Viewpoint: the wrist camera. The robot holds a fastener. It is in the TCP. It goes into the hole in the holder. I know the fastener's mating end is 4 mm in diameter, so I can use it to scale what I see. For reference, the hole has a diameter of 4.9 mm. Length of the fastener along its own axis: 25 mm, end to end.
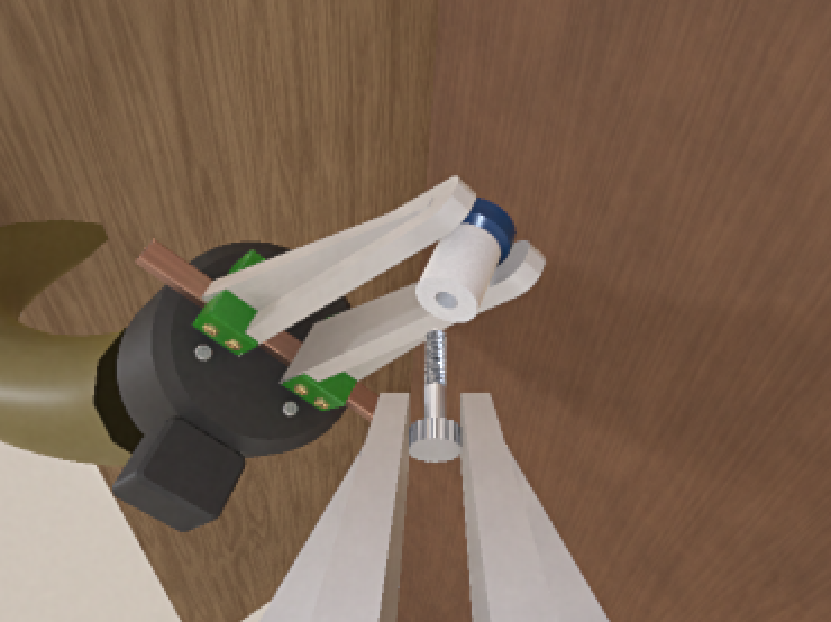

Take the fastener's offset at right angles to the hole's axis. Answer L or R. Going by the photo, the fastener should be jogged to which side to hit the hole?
L
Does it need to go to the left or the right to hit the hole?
left
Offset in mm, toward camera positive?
-3 mm
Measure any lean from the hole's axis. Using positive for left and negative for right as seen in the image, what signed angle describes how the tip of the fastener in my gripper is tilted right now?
19°
